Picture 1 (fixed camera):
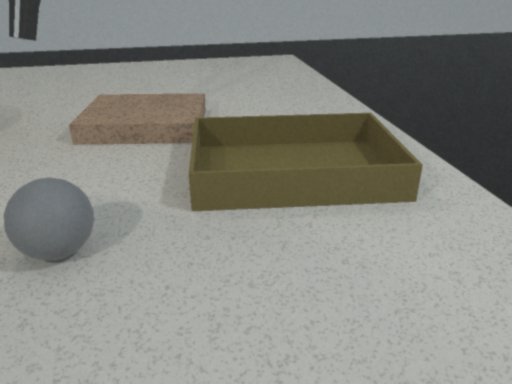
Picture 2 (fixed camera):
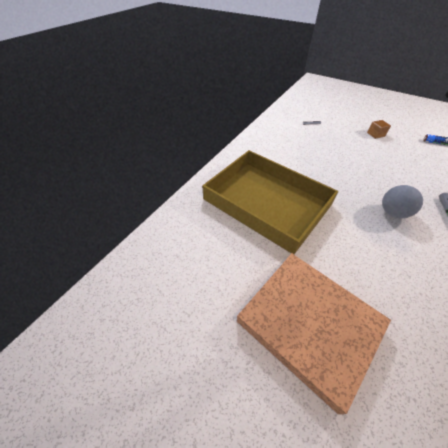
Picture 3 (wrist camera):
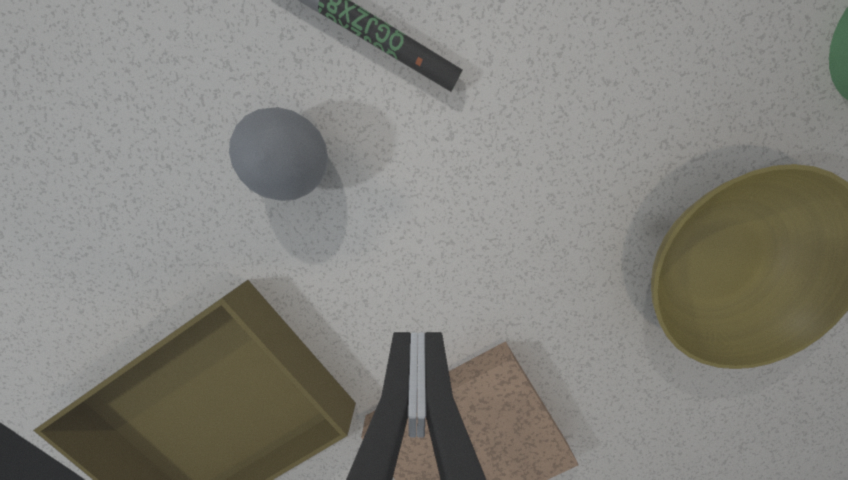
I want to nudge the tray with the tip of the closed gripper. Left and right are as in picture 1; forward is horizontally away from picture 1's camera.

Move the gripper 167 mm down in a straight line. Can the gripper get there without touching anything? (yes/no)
no
